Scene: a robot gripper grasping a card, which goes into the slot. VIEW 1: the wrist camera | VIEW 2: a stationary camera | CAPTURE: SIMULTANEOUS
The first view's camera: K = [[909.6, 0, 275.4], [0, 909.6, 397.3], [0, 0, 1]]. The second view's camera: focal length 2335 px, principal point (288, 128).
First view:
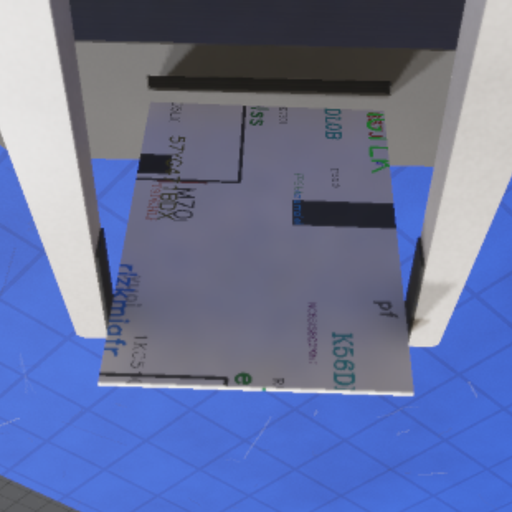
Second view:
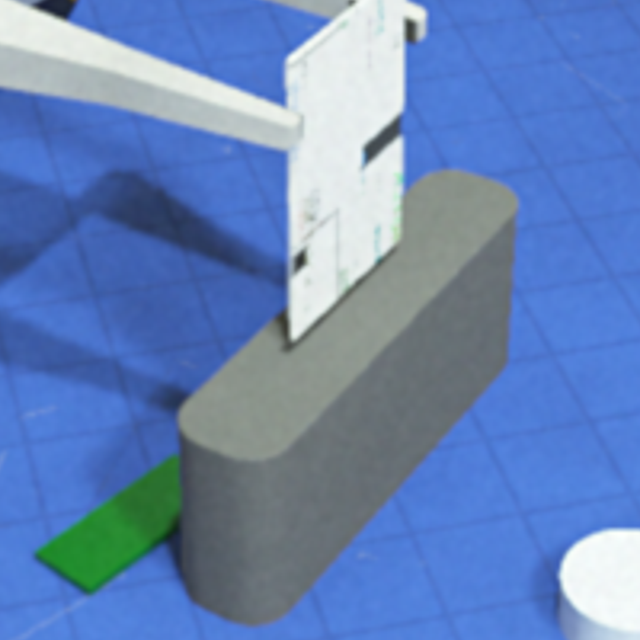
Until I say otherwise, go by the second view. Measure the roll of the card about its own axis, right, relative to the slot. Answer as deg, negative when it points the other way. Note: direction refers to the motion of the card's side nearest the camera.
-1
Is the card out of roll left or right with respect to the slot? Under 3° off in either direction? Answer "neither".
neither
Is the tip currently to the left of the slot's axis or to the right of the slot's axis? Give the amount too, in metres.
0.0023 m right
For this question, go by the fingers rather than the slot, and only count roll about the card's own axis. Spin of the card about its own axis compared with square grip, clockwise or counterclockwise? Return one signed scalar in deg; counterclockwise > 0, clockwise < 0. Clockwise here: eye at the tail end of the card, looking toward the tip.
0
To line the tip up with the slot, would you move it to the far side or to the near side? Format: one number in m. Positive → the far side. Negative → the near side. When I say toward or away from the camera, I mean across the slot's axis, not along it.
0.0019
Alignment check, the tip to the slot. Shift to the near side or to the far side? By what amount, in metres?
0.0019 m to the far side
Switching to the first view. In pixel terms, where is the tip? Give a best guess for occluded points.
(267, 107)
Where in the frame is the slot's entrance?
(269, 85)
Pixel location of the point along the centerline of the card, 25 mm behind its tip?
(264, 172)
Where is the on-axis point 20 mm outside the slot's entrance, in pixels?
(268, 136)
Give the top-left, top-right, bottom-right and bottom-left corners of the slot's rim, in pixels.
(147, 76), (391, 82), (390, 94), (149, 88)
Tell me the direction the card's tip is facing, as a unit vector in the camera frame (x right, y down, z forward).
[0.02, -0.77, 0.64]
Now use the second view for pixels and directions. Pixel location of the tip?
(346, 287)
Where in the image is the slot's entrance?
(338, 296)
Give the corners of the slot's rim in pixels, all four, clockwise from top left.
(277, 349), (386, 243), (396, 246), (287, 353)
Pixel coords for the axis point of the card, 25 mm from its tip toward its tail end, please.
(347, 212)
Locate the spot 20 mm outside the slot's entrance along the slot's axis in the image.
(339, 236)
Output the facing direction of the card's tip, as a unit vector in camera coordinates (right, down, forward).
[0.01, 0.84, 0.55]
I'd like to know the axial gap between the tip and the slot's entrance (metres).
0.0044
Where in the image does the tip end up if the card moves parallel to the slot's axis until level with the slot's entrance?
(346, 301)
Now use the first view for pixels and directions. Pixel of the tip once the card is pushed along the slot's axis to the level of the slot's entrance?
(267, 96)
